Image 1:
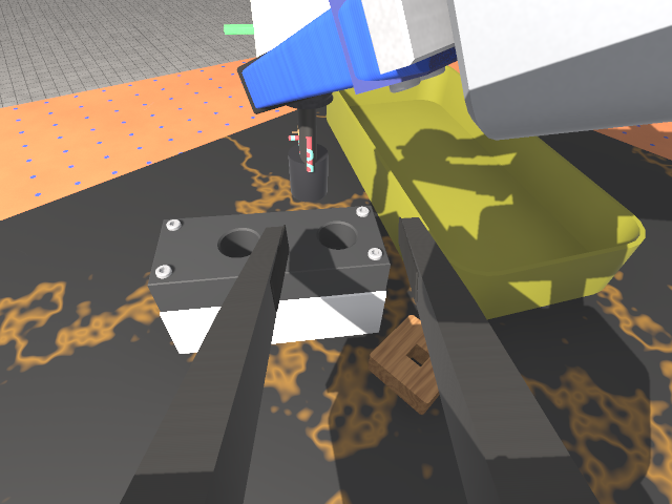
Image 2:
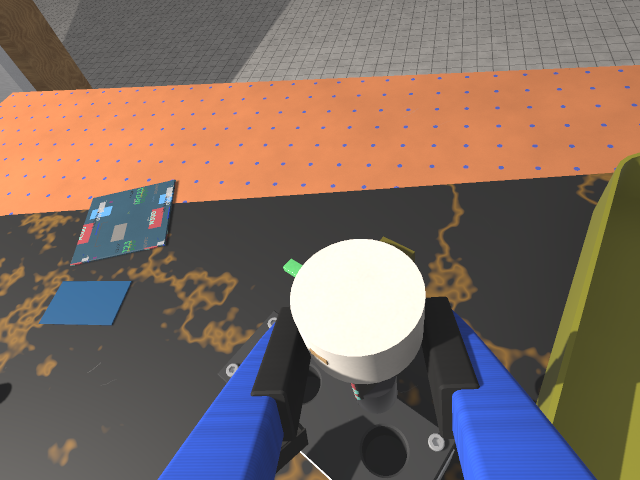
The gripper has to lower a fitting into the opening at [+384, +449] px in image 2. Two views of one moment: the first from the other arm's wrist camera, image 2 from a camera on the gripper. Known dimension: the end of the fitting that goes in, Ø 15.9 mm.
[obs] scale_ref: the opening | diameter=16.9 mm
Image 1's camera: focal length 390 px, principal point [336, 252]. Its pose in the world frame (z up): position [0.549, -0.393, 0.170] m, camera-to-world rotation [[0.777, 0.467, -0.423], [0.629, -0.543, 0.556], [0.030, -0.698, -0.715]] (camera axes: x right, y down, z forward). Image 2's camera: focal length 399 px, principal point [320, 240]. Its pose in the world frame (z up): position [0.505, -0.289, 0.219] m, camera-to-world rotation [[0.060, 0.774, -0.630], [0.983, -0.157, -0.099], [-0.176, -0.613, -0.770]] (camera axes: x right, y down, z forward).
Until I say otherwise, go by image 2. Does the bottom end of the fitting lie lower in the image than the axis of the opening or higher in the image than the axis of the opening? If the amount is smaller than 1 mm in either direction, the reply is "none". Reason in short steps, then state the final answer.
Lower end at [375, 391], opening at [384, 449]
Gap along the axis ≈ 15.4 mm
Pushed straight in, it lands at [378, 404]
Its miss has a component of 45.8 px up in the image
Scale that way ≈ 2.78 px/mm
Offset = 45.8 / 2.78 = 16.5 mm
Answer: higher
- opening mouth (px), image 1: [337, 234]
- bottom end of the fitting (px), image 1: [309, 191]
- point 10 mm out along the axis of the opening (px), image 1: [338, 217]
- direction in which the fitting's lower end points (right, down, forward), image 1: [-0.02, 0.71, 0.71]
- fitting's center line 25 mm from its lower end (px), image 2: [370, 366]
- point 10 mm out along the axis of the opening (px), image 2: [382, 443]
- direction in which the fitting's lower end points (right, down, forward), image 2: [0.17, 0.62, 0.76]
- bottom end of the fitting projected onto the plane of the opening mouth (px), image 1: [309, 218]

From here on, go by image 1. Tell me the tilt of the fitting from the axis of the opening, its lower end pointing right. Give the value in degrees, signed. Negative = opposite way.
0
